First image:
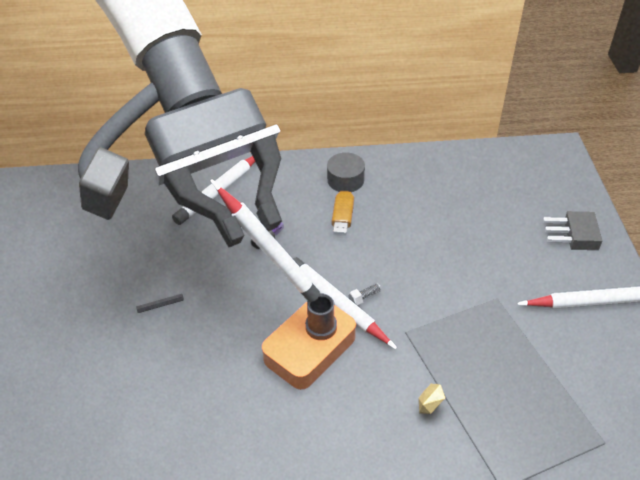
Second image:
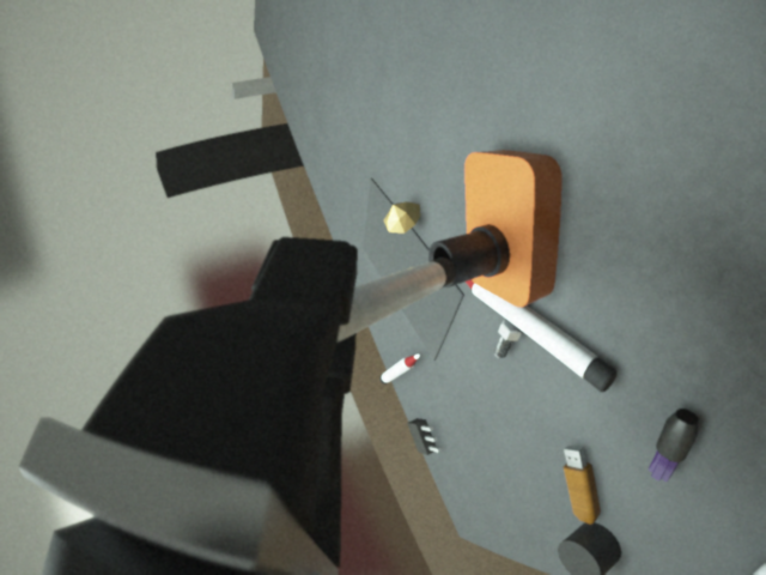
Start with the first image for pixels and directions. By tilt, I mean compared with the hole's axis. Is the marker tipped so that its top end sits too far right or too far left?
left
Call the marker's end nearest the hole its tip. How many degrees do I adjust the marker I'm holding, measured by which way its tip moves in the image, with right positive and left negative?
-33°
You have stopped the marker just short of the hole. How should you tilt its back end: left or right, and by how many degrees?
Right, 33°
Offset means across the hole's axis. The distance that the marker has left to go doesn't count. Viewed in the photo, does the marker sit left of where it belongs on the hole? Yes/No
Yes
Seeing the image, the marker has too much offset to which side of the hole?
The left
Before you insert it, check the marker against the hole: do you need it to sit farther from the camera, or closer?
Closer
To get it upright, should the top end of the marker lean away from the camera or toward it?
toward
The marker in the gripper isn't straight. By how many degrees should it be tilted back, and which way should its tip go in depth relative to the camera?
13°, tip away from the camera
